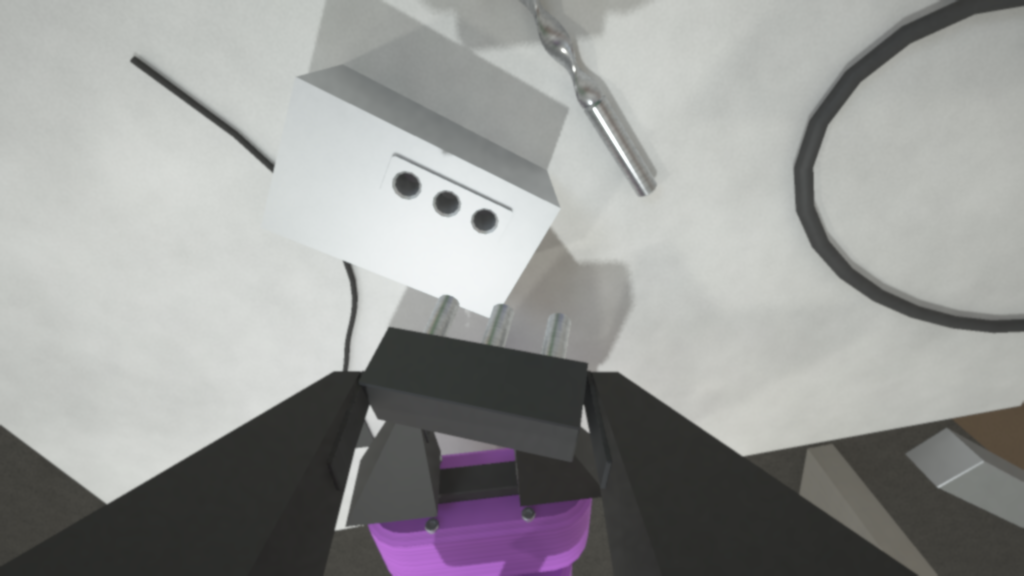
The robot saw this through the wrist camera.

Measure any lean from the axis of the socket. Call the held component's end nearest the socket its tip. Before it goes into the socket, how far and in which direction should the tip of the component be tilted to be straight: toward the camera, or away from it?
17° away from the camera

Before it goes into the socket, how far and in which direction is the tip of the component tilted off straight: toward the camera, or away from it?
17° toward the camera

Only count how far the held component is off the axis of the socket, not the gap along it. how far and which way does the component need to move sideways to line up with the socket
16.4 mm left

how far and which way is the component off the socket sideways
16.4 mm right

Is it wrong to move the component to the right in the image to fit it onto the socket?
Yes

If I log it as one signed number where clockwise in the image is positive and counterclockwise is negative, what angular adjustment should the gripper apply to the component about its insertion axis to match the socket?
26°

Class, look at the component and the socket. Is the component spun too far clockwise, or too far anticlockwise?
anticlockwise

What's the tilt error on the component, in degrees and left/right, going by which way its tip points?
12° right

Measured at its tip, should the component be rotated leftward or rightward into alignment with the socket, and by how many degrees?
Leftward, 12°

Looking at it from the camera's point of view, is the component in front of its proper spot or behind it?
behind

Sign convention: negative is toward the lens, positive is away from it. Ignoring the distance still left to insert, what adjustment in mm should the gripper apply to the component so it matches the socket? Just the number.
-5.3

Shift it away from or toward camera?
Toward
